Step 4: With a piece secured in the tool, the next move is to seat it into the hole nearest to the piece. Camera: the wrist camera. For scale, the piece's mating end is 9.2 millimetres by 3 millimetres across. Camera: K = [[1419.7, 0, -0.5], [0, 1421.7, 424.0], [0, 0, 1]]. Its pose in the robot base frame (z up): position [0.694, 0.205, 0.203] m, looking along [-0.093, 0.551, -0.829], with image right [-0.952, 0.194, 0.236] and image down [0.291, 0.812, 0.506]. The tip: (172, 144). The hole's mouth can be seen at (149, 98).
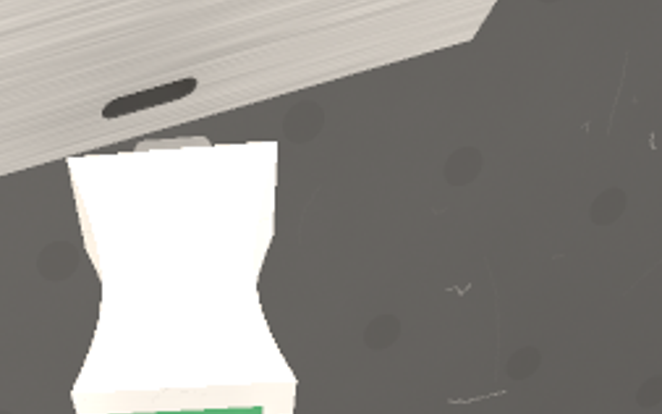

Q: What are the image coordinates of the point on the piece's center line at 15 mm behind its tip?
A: (178, 273)
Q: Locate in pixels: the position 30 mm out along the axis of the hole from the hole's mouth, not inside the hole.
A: (245, 348)
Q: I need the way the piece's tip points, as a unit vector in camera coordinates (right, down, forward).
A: [0.00, -0.94, 0.35]
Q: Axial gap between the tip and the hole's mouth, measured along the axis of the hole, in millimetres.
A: 7.9 mm
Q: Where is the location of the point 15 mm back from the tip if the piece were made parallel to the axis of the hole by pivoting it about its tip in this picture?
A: (221, 273)
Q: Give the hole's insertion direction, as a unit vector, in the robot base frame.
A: [0.00, -0.67, -0.74]
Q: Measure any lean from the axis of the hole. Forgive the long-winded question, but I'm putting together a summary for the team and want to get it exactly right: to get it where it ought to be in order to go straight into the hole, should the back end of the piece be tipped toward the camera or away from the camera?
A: Away
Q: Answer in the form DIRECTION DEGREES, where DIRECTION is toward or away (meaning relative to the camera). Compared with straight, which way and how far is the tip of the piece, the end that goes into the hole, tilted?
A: away 10
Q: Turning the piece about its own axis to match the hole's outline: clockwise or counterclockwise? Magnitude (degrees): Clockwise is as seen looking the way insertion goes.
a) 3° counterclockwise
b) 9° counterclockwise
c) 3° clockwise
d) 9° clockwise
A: d
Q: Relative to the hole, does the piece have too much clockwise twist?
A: No.
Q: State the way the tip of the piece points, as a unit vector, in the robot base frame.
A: [-0.30, -0.57, -0.76]
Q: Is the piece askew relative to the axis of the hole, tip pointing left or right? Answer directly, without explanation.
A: Right
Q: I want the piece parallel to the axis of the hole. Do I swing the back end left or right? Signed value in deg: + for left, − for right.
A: -16
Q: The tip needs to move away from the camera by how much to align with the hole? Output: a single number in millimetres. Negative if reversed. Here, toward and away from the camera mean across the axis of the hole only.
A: 4.6
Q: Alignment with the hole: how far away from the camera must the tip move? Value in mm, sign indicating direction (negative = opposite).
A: 4.6
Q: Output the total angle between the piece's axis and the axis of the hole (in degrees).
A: 19
